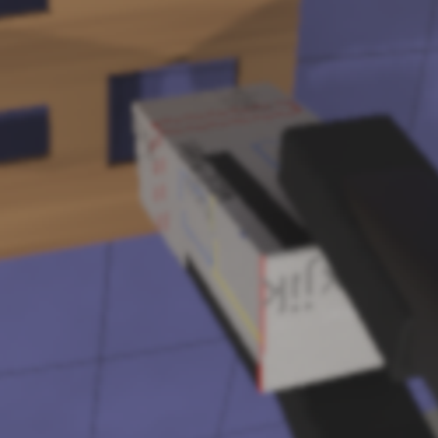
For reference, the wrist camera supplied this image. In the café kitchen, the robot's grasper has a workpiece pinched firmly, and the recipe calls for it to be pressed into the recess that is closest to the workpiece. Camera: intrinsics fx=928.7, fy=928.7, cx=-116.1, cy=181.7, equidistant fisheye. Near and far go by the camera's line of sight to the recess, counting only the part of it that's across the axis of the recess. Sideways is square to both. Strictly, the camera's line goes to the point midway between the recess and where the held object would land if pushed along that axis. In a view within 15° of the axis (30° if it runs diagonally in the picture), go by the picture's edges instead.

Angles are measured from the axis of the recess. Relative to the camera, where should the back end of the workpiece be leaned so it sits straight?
Away from the camera
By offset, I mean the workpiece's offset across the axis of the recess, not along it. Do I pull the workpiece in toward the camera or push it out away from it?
Pull it in toward the camera, 2 mm.
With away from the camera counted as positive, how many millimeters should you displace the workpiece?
-2 mm
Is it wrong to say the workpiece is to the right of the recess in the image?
No
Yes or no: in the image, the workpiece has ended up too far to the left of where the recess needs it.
No
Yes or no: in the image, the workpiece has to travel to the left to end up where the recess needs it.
Yes
